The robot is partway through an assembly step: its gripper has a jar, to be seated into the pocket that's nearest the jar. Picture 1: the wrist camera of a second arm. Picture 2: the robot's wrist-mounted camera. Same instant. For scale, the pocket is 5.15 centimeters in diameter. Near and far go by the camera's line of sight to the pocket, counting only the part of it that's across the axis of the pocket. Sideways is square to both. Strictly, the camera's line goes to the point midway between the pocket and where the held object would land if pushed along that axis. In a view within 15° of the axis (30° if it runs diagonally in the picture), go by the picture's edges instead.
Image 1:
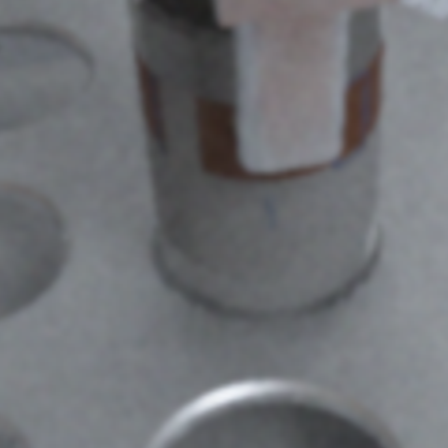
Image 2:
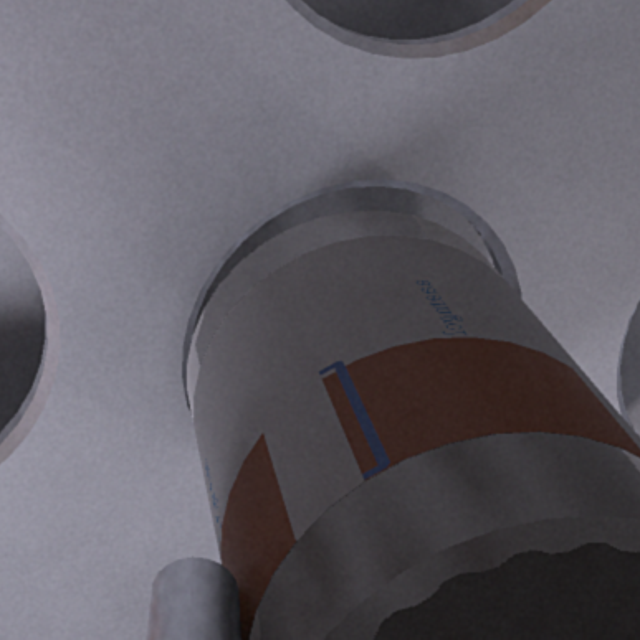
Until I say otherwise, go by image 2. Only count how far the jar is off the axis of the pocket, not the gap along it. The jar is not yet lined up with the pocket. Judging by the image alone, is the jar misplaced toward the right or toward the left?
Toward the left

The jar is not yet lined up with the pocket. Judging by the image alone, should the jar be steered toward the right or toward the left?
Toward the right

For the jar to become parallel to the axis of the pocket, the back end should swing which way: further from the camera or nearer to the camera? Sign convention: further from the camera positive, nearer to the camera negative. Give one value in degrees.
3.5

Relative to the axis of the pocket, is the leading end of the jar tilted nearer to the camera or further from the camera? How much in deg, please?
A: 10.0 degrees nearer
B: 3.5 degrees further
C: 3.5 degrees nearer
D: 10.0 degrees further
B

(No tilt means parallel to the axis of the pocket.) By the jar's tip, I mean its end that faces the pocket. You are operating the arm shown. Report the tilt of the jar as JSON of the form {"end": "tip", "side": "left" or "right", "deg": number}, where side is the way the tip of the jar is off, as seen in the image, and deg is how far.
{"end": "tip", "side": "right", "deg": 4.6}
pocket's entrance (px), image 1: (267, 240)
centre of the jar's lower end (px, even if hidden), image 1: (268, 233)
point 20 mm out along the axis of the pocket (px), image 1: (263, 174)
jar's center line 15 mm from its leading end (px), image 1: (266, 187)
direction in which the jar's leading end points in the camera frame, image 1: [-0.04, 0.66, 0.75]
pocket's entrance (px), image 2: (357, 347)
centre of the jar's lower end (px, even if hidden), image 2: (352, 362)
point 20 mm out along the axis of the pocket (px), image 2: (405, 414)
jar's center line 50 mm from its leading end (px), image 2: (455, 574)
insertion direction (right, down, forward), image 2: [-0.22, -0.34, 0.91]
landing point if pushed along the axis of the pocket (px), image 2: (344, 350)
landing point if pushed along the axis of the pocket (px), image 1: (269, 246)
